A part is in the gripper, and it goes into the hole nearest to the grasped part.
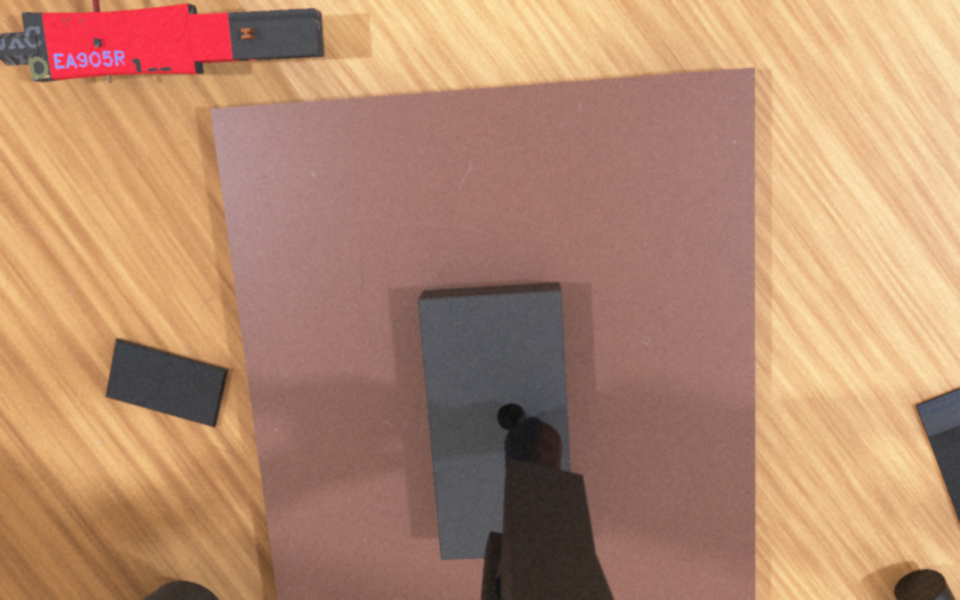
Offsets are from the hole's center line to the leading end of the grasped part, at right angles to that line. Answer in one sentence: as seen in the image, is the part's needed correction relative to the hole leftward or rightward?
Its needed correction is leftward.
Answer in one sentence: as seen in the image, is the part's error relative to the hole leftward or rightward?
Its error is rightward.
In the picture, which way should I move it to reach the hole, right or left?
left
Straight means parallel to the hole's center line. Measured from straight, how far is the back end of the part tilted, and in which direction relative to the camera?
10°, away from the camera
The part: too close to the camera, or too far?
Too far
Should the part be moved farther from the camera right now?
No
